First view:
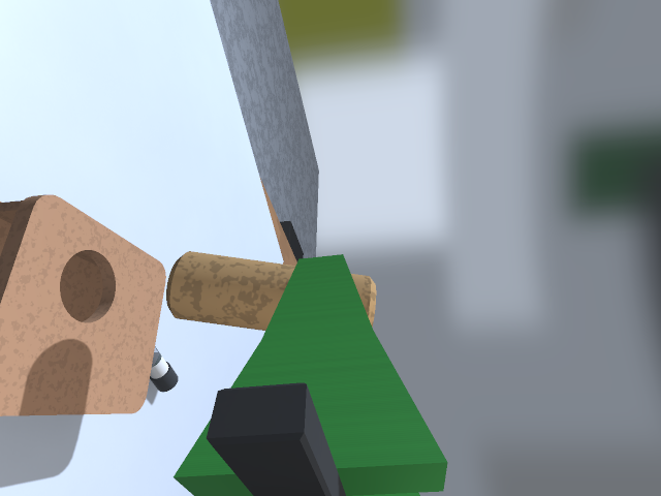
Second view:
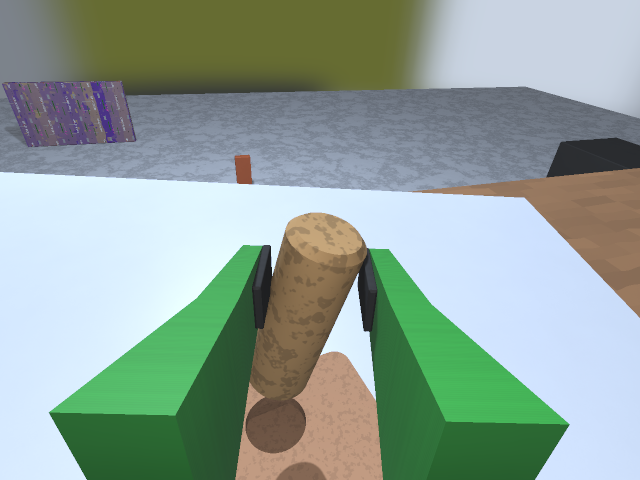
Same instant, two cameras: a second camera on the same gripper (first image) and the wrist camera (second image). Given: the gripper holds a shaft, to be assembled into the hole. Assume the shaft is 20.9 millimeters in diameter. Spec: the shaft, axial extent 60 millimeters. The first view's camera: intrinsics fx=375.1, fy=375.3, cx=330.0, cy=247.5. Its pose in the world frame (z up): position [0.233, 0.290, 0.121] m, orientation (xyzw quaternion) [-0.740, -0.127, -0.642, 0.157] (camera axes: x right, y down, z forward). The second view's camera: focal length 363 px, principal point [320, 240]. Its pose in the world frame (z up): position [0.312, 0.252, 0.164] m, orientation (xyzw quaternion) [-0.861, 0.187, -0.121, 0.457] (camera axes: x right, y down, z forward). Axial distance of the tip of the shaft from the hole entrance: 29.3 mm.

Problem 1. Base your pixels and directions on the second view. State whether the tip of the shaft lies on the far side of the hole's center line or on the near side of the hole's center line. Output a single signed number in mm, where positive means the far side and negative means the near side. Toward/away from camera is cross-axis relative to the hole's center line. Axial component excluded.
-0.3
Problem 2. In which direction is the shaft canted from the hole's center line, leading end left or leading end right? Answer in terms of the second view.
left
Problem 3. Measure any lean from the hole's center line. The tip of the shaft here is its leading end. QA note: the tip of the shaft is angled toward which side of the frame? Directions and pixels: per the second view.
Left
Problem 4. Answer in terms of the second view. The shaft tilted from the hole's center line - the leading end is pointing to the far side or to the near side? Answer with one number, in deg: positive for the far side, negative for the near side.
4
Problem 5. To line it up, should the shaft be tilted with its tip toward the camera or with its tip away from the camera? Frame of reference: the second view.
Tilt it 4° with its tip toward the camera.
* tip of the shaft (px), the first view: [178, 283]
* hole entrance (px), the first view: [90, 286]
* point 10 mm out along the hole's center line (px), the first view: [119, 284]
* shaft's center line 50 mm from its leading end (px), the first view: [338, 305]
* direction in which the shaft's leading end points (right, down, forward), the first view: [-0.99, -0.14, -0.01]
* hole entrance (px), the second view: [275, 421]
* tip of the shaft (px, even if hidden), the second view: [277, 373]
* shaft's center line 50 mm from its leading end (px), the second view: [318, 263]
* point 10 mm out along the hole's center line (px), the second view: [275, 406]
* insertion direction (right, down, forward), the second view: [-0.04, 0.83, 0.55]
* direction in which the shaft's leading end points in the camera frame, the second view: [-0.28, 0.78, 0.56]
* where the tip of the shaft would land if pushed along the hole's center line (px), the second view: [279, 422]
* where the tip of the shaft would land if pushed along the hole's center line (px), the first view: [92, 289]
